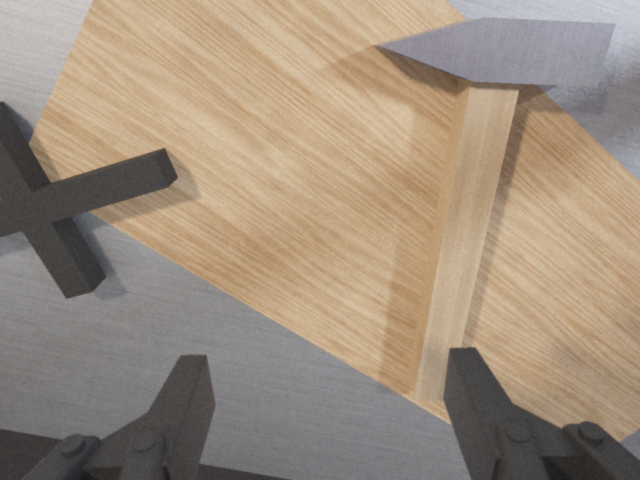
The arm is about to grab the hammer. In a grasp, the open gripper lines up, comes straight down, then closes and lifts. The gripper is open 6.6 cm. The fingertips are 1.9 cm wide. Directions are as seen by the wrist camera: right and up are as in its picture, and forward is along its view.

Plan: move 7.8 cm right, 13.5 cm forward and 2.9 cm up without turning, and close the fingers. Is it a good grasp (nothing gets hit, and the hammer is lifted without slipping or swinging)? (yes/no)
no

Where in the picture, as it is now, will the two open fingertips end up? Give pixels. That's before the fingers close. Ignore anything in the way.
(398, 258) and (509, 255)

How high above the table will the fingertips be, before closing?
1.5 cm

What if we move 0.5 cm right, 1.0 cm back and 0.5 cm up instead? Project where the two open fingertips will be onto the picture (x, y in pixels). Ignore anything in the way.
(222, 376) and (477, 369)

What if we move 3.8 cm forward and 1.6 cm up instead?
(237, 304) and (415, 299)

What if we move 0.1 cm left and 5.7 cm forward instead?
(244, 335) and (403, 331)

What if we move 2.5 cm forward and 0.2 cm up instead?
(229, 350) and (423, 345)

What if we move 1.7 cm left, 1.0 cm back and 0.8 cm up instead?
(134, 363) and (390, 357)

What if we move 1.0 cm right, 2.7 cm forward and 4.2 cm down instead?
(261, 475) and (453, 471)

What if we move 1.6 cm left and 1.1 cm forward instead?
(170, 369) and (384, 363)

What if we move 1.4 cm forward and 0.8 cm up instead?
(222, 339) and (432, 334)
